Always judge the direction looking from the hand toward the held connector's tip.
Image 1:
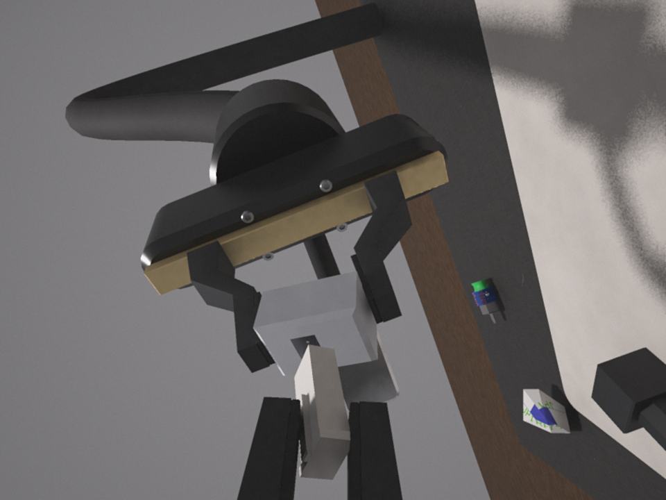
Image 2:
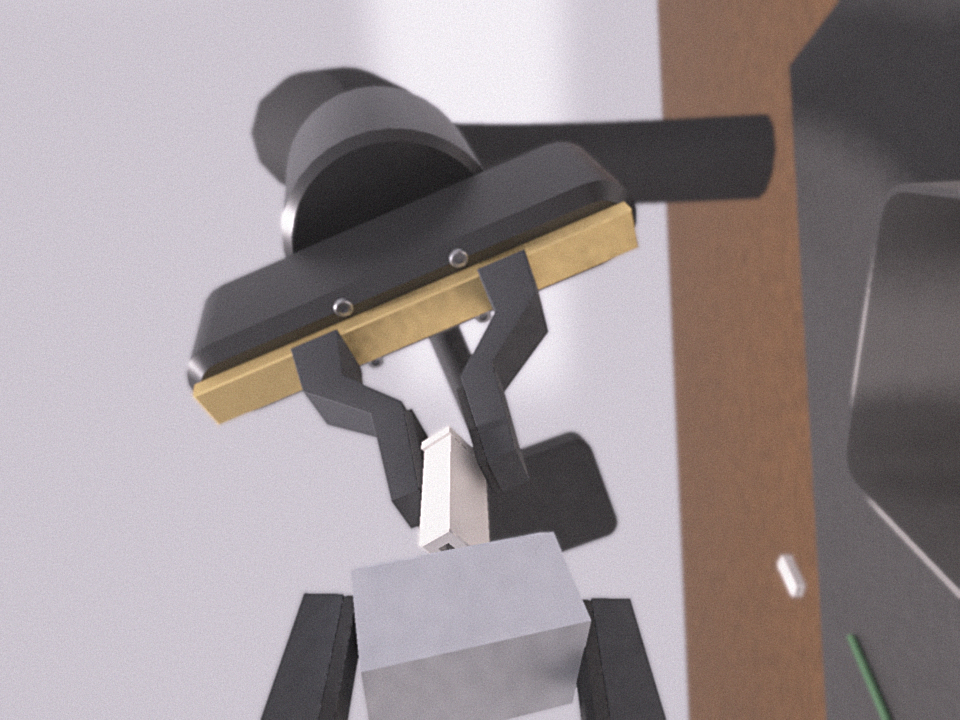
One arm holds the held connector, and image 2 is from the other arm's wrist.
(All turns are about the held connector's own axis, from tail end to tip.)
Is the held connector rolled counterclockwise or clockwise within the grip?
Clockwise

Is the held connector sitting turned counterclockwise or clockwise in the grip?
Clockwise
